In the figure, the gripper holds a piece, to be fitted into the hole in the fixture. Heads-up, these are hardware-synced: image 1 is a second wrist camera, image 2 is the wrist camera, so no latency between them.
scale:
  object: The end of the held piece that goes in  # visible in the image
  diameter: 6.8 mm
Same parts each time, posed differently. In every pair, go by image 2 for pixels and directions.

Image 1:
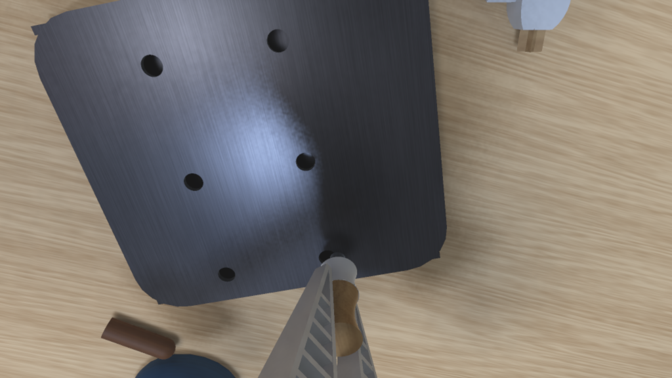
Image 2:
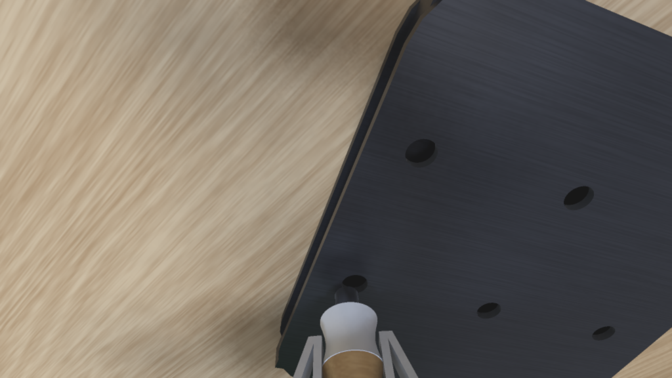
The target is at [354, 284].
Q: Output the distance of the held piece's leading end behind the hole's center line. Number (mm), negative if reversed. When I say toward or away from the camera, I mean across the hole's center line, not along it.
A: +3
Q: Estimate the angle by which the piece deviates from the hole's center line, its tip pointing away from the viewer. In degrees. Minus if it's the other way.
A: +1
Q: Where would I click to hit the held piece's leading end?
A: [346, 294]
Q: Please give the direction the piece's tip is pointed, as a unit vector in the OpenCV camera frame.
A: [-0.04, -0.54, 0.84]

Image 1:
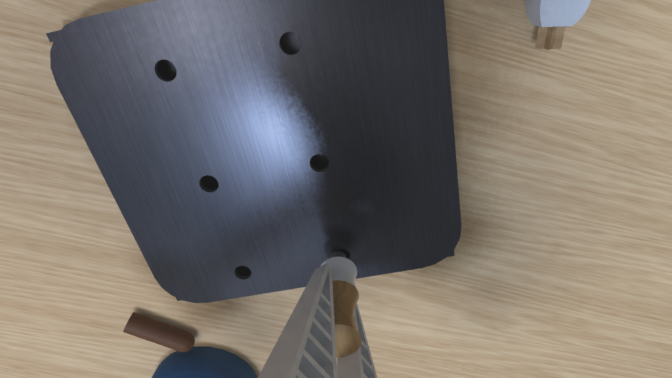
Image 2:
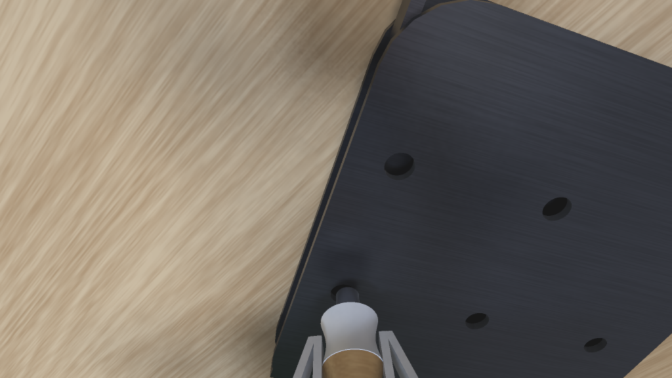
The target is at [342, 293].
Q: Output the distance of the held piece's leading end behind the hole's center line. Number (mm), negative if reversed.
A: -1
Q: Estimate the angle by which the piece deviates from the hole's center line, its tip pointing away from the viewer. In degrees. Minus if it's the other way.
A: 0
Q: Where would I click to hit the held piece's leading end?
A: [347, 295]
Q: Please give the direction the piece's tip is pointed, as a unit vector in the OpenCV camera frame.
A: [-0.03, -0.52, 0.85]

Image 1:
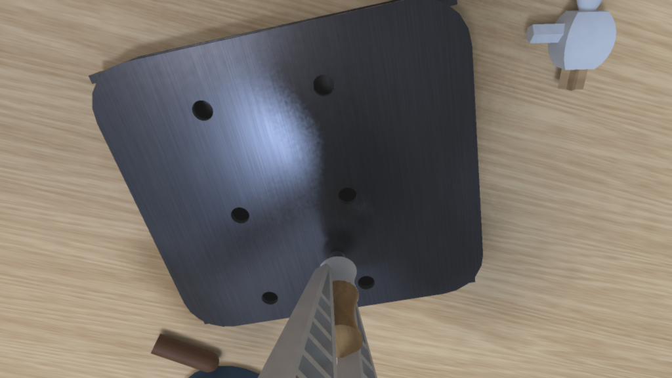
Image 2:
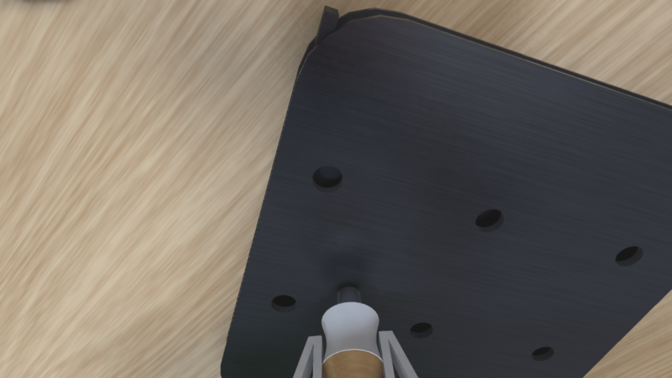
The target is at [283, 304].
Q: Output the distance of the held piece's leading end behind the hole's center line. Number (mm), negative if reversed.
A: -5
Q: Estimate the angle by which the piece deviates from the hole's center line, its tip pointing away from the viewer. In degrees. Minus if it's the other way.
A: -1
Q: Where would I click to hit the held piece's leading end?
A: [348, 294]
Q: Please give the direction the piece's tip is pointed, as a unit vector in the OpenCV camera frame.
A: [-0.01, -0.53, 0.85]

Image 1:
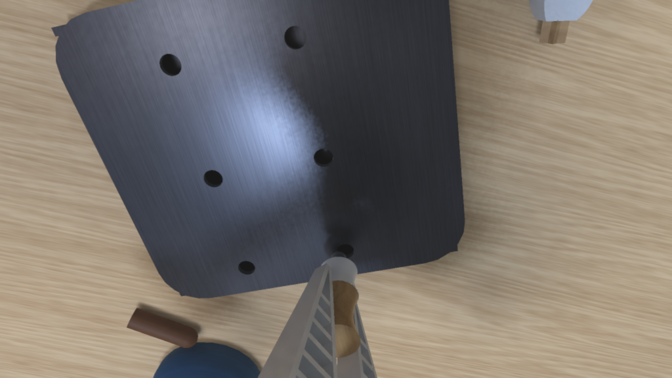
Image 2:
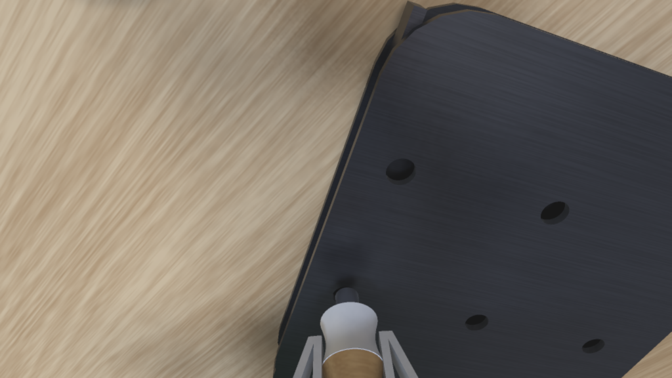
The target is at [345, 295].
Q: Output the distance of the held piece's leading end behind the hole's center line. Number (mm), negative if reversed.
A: -3
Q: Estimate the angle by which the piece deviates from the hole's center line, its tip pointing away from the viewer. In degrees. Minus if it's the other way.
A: +1
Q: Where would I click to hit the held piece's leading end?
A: [346, 295]
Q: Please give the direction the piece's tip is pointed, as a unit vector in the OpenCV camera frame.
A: [-0.04, -0.52, 0.86]
